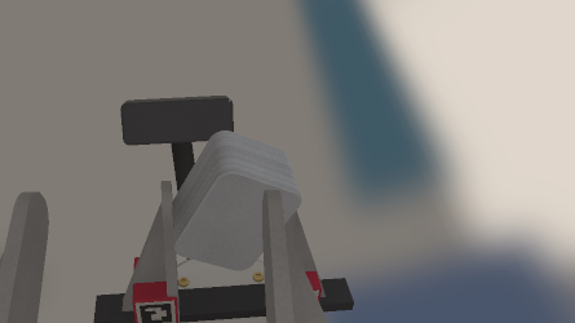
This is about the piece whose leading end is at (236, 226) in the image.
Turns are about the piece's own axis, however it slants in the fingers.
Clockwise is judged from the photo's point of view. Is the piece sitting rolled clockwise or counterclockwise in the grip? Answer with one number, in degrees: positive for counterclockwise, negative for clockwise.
-27

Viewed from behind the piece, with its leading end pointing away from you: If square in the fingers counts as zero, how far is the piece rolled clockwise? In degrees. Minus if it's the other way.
-27
